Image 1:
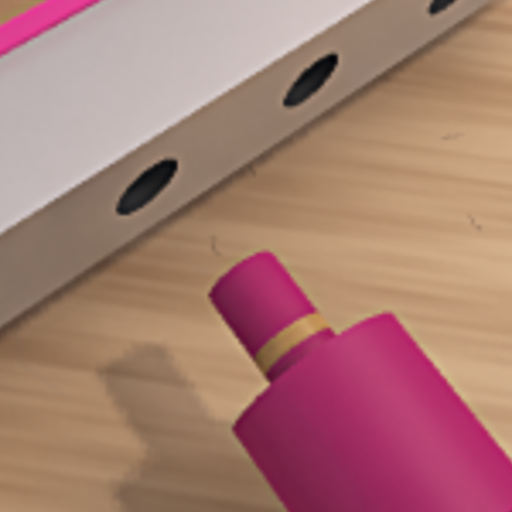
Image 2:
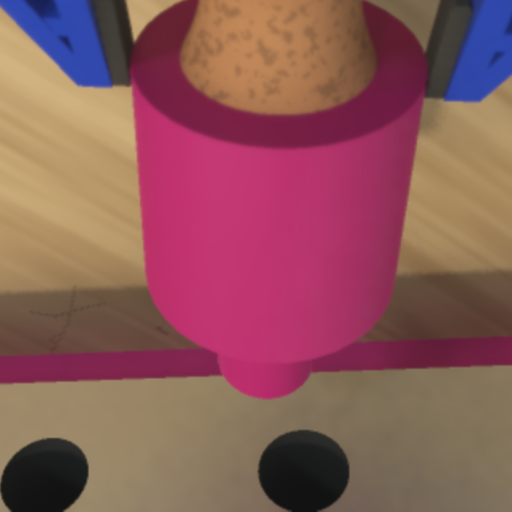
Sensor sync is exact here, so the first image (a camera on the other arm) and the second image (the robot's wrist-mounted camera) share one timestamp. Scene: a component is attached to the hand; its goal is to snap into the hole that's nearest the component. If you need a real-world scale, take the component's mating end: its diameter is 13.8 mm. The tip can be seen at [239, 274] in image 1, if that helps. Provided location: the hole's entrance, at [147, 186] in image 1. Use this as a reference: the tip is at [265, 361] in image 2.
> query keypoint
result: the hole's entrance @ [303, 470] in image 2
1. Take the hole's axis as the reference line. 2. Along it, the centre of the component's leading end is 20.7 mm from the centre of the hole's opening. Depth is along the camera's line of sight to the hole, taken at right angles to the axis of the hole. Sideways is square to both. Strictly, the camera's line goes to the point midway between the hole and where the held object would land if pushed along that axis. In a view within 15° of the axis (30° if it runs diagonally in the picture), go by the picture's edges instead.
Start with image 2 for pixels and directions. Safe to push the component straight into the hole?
No. Swing the component's tail end 6° left, pivoting on its tip. Move the component 4.1 mm right and 5.3 mm toward the camera. Then slide it straight in.
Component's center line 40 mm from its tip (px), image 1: [393, 481]
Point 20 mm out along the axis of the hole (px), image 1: [223, 271]
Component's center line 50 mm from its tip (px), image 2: [277, 78]
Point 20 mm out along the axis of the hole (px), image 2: [297, 392]
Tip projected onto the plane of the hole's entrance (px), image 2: [274, 441]
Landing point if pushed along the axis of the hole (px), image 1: [162, 189]

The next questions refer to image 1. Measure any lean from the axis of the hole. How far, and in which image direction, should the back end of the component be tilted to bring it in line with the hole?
6° to the right

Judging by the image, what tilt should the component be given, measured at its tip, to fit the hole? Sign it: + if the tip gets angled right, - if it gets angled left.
-6°
